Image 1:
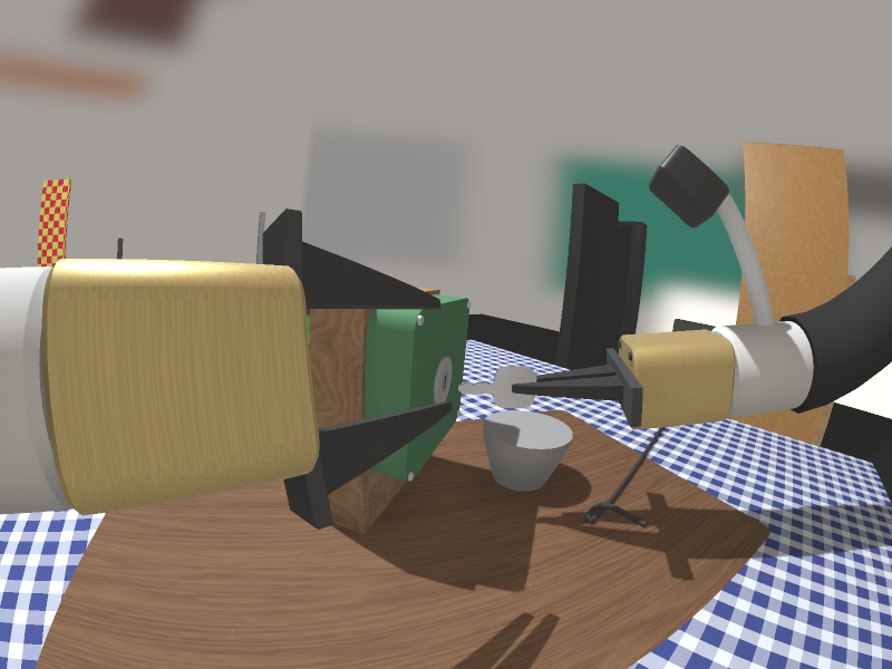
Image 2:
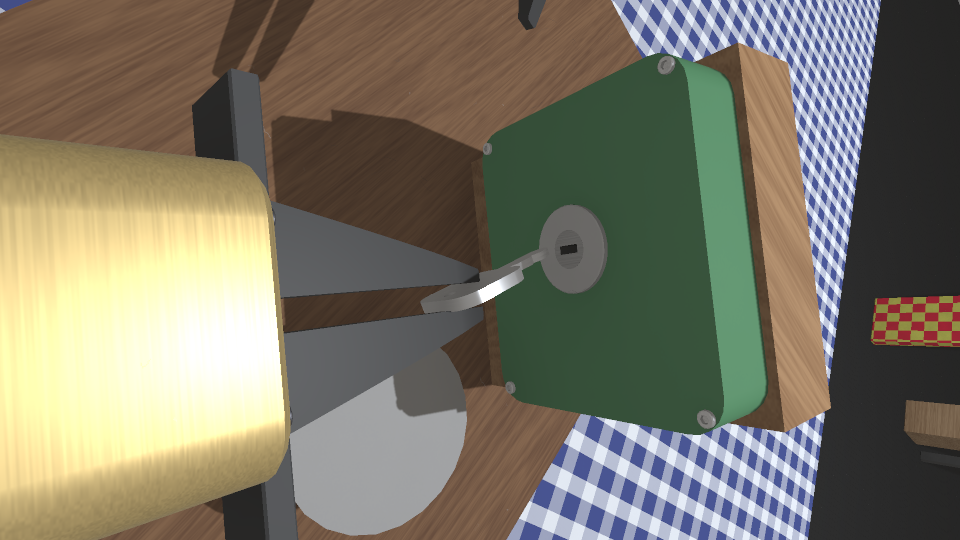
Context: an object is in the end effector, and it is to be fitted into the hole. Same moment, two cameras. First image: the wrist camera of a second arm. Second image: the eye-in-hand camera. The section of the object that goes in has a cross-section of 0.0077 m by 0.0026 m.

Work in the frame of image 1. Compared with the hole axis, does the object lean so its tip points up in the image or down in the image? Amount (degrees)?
9 degrees down
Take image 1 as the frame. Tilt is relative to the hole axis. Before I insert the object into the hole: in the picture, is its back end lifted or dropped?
Lifted
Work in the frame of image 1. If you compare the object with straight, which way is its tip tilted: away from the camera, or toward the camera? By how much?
Toward the camera, 16 degrees
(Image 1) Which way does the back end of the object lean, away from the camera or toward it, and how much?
Away from the camera, 16 degrees.
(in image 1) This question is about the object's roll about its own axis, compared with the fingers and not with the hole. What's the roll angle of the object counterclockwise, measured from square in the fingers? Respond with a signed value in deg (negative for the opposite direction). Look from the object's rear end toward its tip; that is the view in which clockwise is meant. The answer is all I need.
1
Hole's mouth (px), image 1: [445, 381]
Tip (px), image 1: [458, 387]
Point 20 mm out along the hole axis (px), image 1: [476, 387]
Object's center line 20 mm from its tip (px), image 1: [490, 387]
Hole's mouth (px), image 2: [568, 249]
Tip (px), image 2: [545, 251]
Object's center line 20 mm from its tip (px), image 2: [506, 271]
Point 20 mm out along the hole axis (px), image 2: [525, 251]
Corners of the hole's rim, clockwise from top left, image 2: [560, 246], [576, 243], [577, 252], [560, 254]
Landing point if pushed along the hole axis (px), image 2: [564, 250]
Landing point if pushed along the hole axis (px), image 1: [444, 385]
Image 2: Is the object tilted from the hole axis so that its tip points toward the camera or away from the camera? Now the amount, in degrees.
5 degrees away
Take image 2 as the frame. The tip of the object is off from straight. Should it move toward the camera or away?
toward
